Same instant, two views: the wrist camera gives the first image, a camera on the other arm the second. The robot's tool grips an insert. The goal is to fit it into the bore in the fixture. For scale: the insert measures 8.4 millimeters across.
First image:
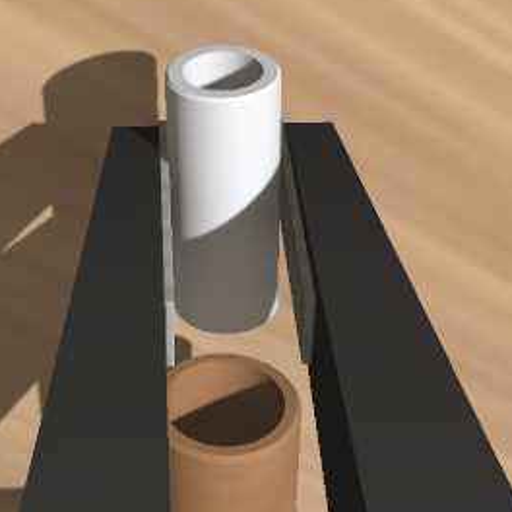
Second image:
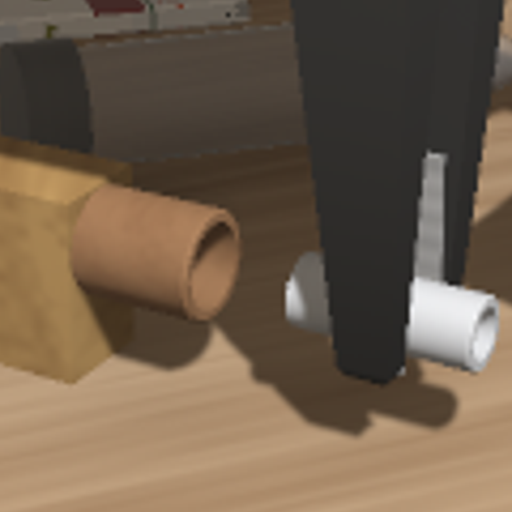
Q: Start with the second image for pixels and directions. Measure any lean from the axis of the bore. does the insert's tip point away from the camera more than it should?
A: no
